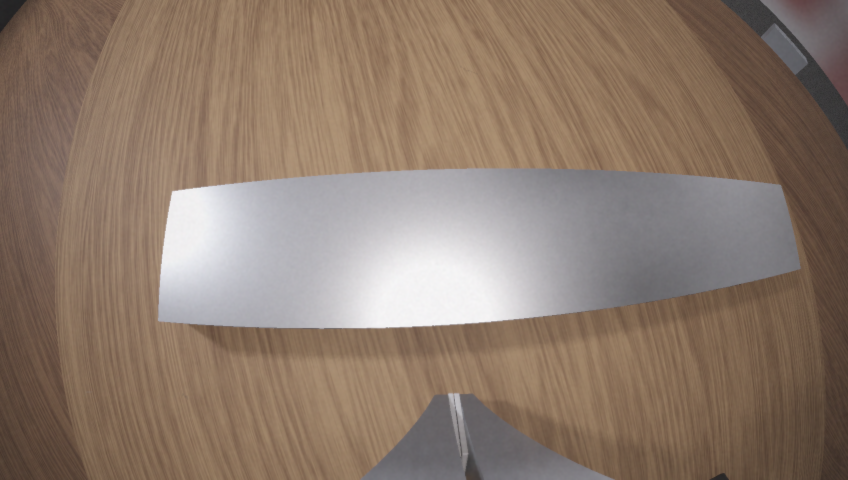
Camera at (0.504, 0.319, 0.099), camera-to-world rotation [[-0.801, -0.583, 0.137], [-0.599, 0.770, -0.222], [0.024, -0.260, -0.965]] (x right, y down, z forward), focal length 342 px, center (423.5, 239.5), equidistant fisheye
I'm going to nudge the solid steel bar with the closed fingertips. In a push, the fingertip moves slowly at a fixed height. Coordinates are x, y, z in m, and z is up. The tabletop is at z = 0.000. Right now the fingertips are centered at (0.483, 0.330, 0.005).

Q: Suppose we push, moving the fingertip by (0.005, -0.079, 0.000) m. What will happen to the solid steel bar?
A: It slides, and turns clockwise by about 10° (seen from above).
